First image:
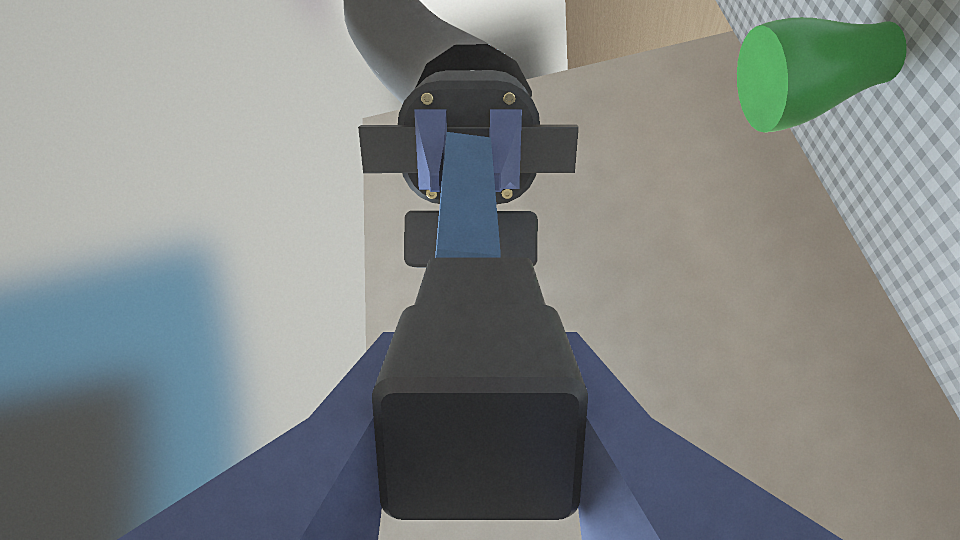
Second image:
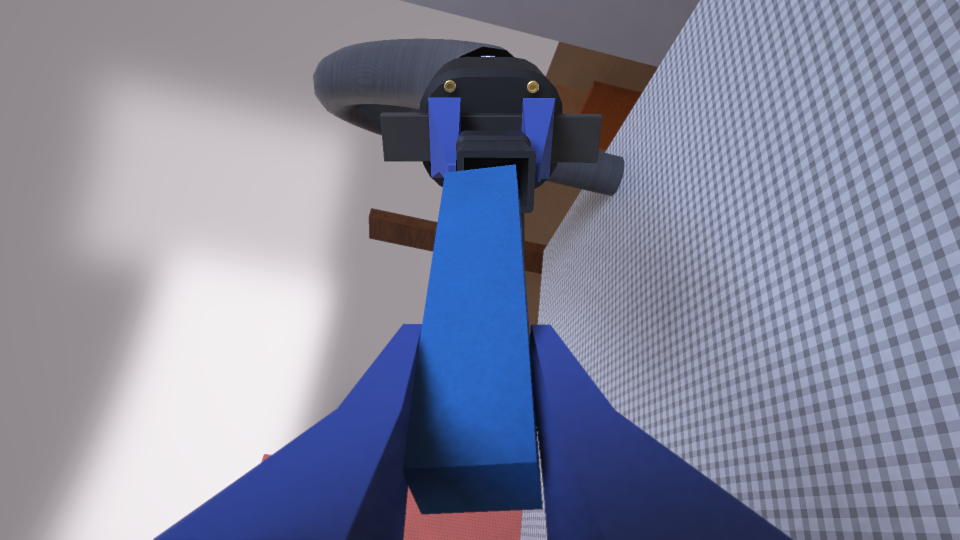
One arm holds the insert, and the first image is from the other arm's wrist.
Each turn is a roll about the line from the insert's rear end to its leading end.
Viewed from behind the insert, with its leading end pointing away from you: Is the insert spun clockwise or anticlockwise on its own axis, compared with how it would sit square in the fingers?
Anticlockwise
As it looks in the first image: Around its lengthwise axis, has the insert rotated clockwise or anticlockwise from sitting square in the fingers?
Clockwise
